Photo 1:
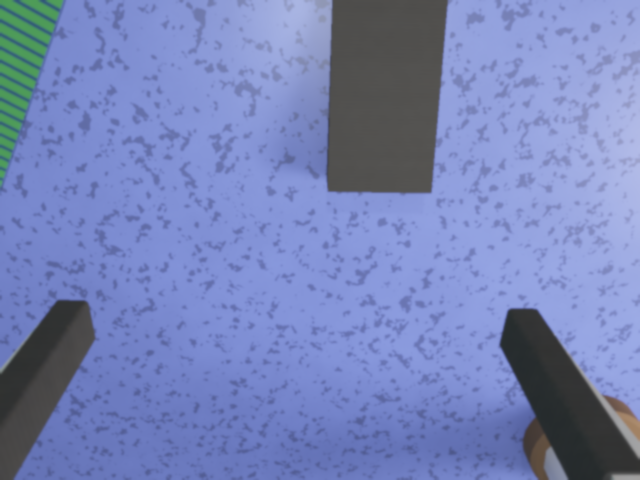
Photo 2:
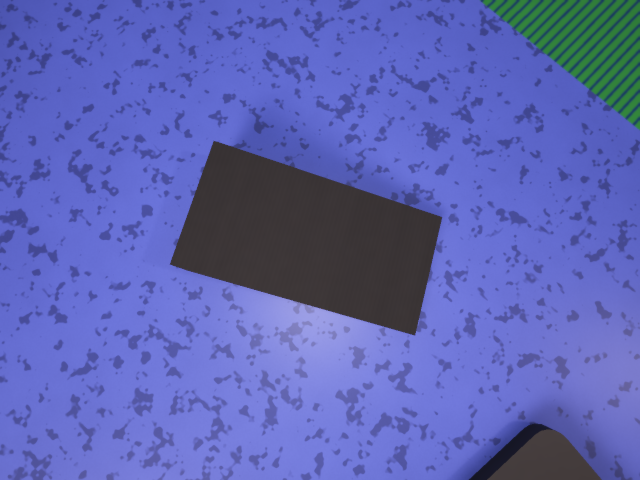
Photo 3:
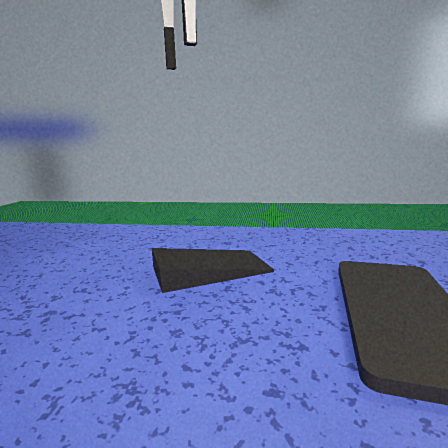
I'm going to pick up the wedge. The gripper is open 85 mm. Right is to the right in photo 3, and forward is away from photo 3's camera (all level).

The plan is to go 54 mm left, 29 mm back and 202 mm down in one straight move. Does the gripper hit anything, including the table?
No.
